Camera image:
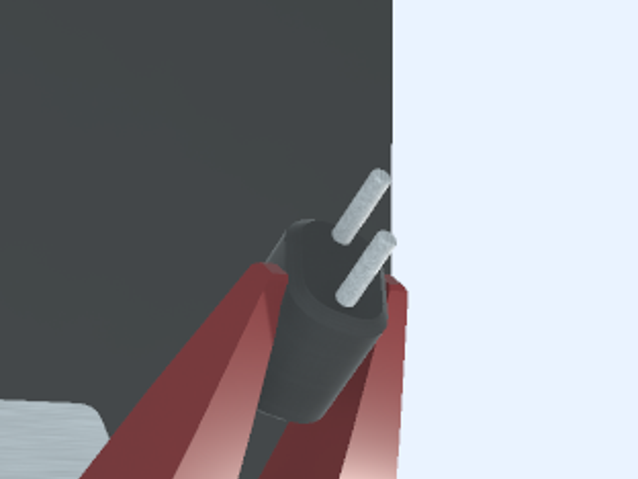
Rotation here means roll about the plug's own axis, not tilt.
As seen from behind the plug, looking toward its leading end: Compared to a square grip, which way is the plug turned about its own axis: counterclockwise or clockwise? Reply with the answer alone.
Counterclockwise

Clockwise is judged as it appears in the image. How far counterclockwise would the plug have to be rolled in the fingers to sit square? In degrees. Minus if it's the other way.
23

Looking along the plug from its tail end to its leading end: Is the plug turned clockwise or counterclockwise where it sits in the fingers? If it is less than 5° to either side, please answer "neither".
Counterclockwise
